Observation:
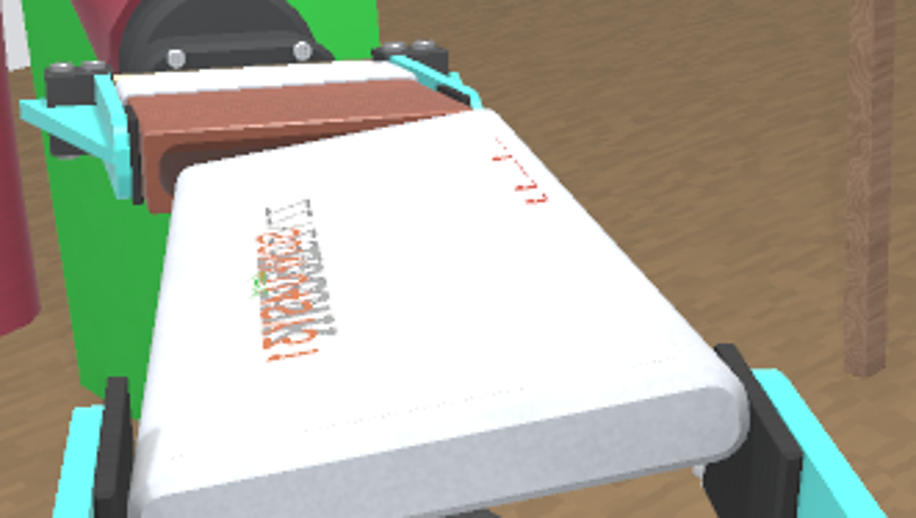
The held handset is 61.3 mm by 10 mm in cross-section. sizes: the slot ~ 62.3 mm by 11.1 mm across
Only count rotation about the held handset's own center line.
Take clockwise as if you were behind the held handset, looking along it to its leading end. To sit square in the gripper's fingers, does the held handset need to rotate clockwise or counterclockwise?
Clockwise

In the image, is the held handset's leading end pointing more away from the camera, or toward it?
Away

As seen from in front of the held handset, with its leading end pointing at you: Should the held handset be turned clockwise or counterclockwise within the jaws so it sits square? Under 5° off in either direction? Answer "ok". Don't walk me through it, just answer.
Counterclockwise
